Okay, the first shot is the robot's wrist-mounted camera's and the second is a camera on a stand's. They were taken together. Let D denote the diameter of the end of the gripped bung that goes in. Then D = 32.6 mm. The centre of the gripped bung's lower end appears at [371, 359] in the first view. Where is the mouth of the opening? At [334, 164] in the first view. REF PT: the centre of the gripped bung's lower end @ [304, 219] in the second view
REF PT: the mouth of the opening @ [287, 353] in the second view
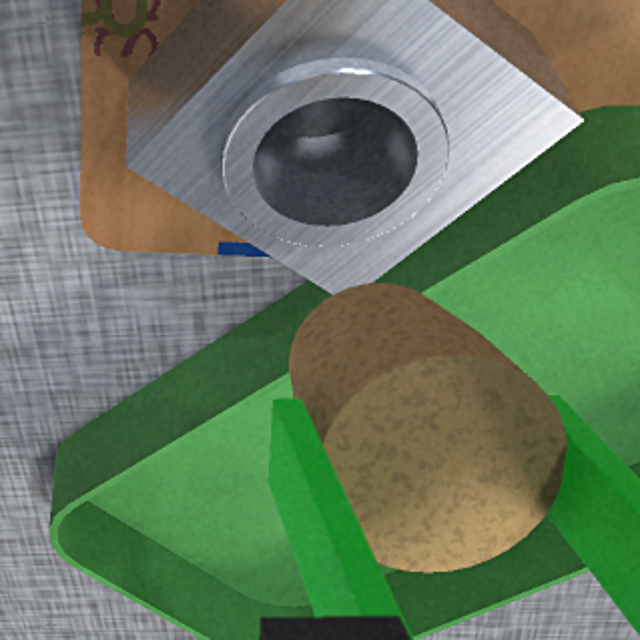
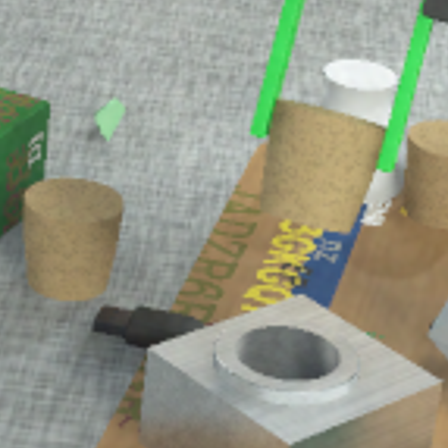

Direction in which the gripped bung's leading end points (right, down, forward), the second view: [-0.26, 0.96, 0.10]
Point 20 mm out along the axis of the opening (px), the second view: [295, 296]
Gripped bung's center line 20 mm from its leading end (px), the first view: [411, 420]
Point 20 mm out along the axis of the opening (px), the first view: [349, 228]

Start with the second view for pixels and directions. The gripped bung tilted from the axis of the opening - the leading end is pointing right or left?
Left
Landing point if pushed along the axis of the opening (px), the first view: [332, 182]

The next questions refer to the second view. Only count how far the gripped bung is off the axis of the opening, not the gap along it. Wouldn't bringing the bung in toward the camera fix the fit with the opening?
No

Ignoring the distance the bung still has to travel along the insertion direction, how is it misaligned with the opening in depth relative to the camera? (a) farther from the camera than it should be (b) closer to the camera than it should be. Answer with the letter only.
b
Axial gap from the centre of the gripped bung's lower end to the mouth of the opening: 48.4 mm
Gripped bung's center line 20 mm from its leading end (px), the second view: [322, 154]

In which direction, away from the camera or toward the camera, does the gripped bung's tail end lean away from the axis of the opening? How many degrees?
Away, 20 degrees
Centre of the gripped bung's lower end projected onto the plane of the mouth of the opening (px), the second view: [285, 360]

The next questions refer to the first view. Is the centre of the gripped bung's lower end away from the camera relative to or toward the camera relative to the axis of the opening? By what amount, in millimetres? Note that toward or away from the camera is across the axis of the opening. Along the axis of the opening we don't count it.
Away, 4.4 mm

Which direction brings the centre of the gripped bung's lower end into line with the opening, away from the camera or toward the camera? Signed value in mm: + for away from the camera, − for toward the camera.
-4.4
